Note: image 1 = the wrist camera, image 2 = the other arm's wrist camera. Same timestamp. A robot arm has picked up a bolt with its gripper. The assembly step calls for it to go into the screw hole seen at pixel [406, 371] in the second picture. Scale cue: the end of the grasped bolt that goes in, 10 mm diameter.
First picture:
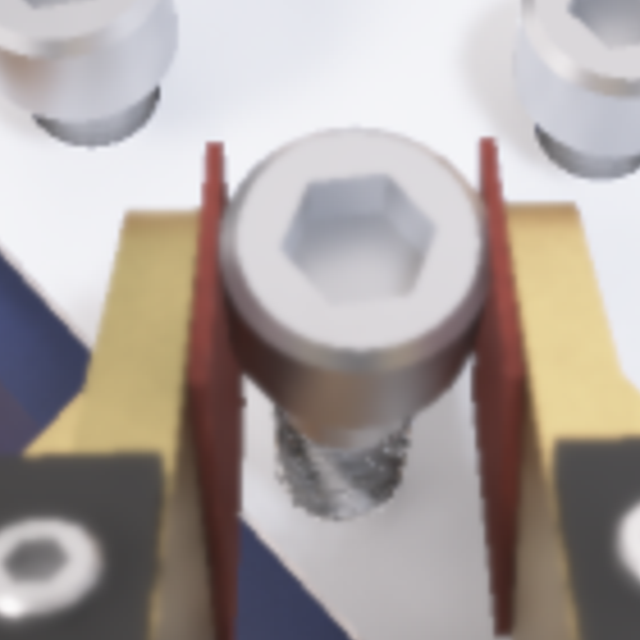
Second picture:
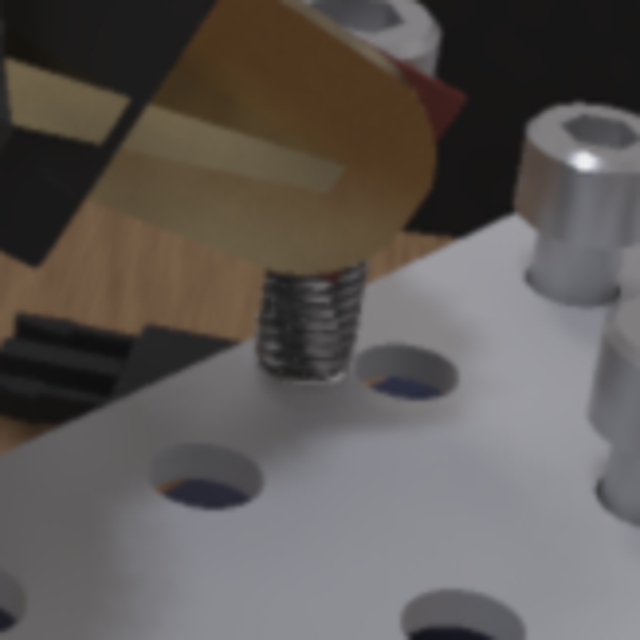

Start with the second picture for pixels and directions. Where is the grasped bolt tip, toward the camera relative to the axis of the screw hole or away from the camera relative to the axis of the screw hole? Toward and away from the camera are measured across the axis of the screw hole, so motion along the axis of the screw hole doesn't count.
Toward
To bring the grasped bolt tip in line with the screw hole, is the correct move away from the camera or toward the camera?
Away
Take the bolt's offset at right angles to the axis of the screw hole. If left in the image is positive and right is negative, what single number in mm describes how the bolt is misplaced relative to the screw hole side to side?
+10 mm
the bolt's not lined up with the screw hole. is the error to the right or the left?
to the left
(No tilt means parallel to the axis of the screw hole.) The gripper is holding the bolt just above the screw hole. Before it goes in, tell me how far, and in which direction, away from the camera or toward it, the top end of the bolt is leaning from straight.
3 degrees, toward the camera
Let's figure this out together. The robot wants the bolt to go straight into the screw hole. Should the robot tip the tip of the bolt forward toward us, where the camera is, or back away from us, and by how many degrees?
Forward toward us, 3 degrees.
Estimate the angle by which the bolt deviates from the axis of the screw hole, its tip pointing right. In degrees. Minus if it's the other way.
-1
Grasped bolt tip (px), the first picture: (339, 462)
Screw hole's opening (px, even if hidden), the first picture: (330, 337)
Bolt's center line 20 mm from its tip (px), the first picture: (348, 360)
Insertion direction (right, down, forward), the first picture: [-0.09, 0.38, 0.92]
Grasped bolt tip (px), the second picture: (301, 361)
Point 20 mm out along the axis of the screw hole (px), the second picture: (435, 191)
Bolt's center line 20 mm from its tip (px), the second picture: (330, 183)
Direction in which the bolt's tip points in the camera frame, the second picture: [-0.14, 0.91, 0.40]
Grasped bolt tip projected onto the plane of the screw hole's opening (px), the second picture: (300, 372)
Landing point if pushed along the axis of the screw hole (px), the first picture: (340, 468)
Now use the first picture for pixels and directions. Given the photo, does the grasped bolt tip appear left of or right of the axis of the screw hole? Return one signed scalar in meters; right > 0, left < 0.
0.000
